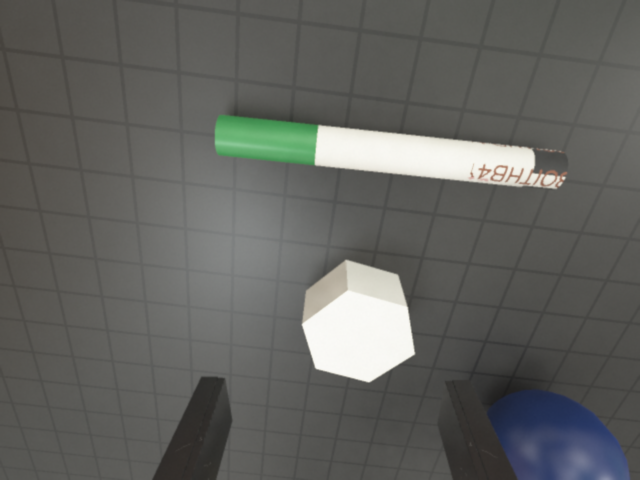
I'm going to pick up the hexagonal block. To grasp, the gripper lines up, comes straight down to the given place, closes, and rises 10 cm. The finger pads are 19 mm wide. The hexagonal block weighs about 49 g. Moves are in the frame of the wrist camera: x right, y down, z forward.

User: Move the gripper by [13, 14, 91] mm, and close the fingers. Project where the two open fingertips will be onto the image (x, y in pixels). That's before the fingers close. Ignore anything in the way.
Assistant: [291, 354] and [410, 356]

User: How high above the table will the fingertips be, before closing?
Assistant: 7 mm

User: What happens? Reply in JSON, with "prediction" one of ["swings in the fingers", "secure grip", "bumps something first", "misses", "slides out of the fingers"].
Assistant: {"prediction": "slides out of the fingers"}
